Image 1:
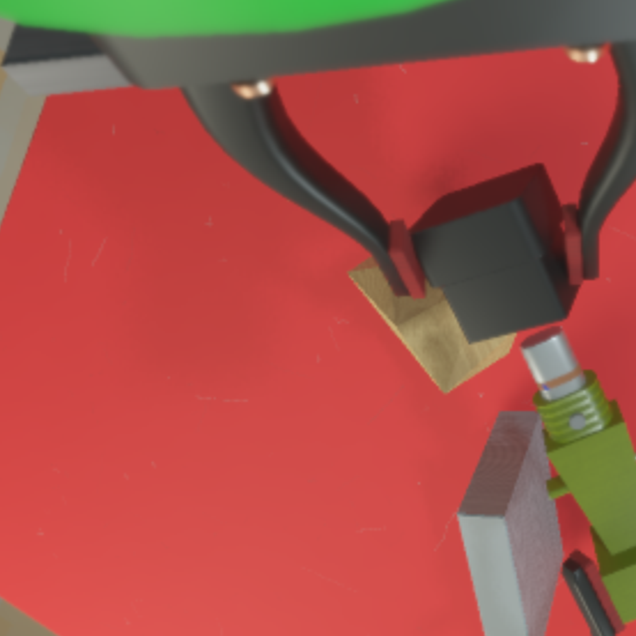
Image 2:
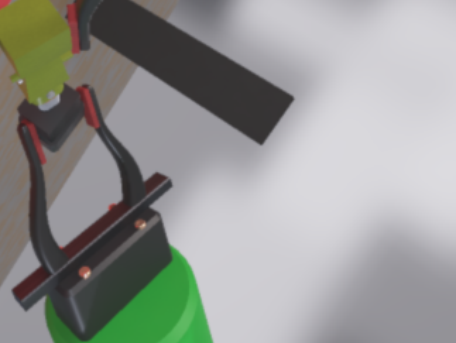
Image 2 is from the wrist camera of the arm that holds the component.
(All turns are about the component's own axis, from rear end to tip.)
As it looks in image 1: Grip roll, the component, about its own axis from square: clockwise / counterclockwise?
Clockwise
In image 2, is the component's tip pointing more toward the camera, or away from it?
Away
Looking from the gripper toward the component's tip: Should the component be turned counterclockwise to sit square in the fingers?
No
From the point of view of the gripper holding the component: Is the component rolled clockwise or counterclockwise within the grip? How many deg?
Counterclockwise, 29°
